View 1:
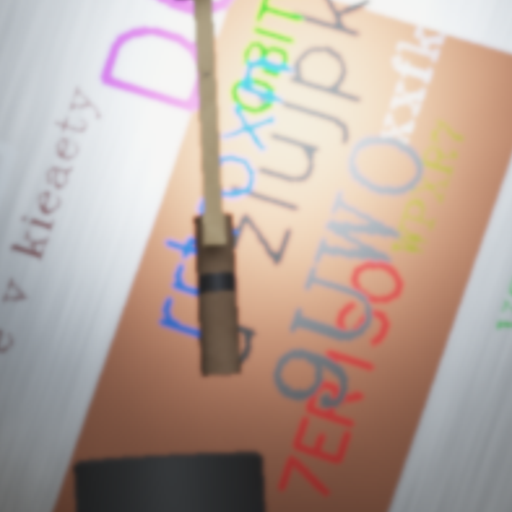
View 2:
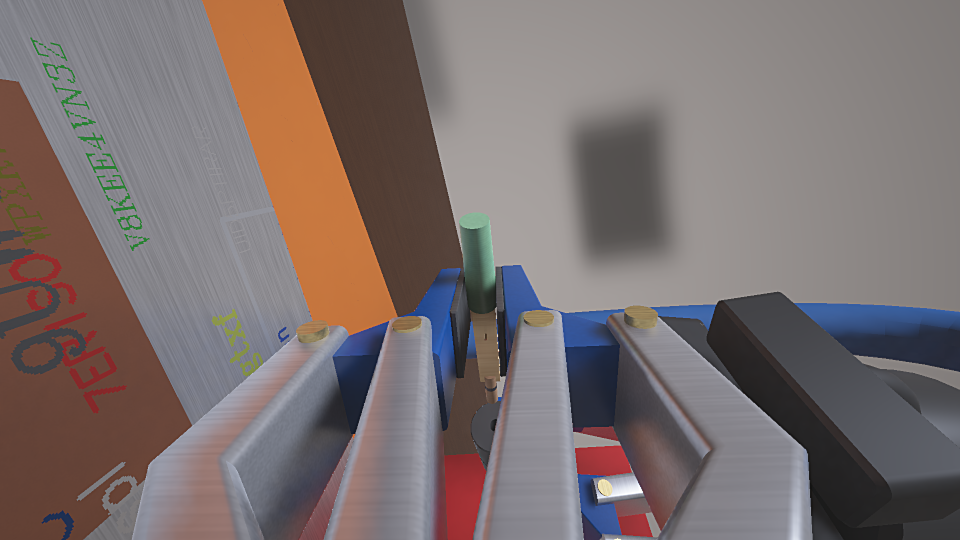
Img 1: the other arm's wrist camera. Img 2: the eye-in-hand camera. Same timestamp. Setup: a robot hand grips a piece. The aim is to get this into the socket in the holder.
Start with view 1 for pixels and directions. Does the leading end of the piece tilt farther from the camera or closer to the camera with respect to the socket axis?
farther
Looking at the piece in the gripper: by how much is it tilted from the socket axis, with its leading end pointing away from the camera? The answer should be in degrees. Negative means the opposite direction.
5
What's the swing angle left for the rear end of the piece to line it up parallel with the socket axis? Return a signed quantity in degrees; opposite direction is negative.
0
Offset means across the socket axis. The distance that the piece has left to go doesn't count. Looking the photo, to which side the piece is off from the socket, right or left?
Right
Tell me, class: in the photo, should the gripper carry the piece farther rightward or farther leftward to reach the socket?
It should carry it farther leftward.
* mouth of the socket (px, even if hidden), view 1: (168, 456)
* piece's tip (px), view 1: (221, 375)
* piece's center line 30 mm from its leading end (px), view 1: (204, 36)
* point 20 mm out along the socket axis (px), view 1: (157, 240)
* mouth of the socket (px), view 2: (496, 425)
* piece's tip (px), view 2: (492, 398)
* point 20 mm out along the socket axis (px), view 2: (486, 392)
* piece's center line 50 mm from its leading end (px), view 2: (481, 286)
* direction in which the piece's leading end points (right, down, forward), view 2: [0.08, 0.77, 0.63]
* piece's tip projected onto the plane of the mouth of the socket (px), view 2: (495, 409)
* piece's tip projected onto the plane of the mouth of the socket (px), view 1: (225, 453)
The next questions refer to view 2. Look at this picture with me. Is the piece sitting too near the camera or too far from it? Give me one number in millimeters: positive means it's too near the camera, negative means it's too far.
-5.2 mm
